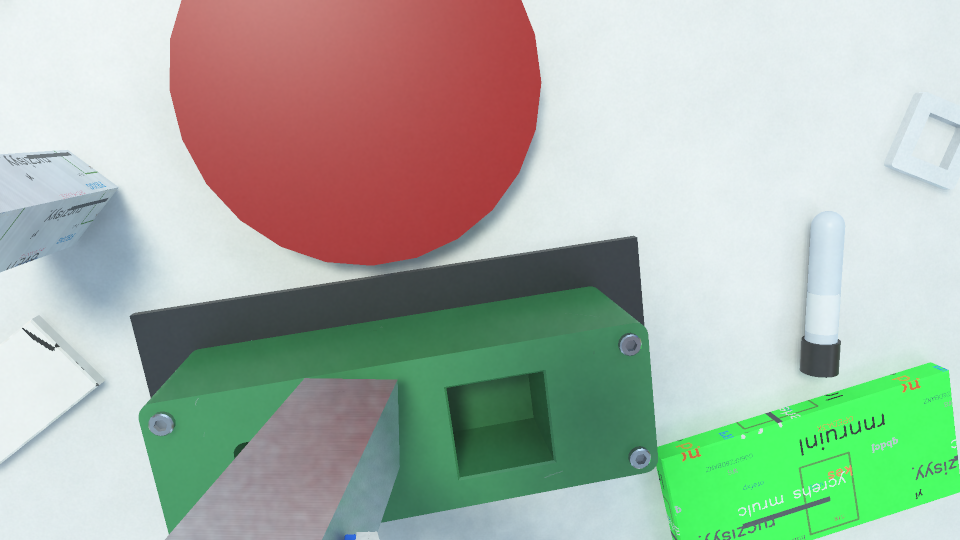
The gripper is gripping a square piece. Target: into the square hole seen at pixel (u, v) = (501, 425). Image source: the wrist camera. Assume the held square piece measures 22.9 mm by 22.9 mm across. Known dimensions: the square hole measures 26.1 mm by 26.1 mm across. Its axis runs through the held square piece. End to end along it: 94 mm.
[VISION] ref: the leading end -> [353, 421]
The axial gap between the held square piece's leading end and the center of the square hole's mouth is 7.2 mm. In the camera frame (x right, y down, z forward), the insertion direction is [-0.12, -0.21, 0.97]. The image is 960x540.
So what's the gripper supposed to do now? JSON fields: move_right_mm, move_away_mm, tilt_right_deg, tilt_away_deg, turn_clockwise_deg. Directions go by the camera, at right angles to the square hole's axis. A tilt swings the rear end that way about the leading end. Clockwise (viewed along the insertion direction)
{"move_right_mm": 37.6, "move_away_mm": 10.1, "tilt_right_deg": 9, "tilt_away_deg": 2, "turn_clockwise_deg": -8}
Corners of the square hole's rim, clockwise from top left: [446, 388], [543, 372], [554, 461], [460, 478]
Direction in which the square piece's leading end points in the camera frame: [0.04, -0.19, 0.98]
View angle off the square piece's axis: 27°
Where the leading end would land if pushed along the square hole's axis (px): [354, 410]
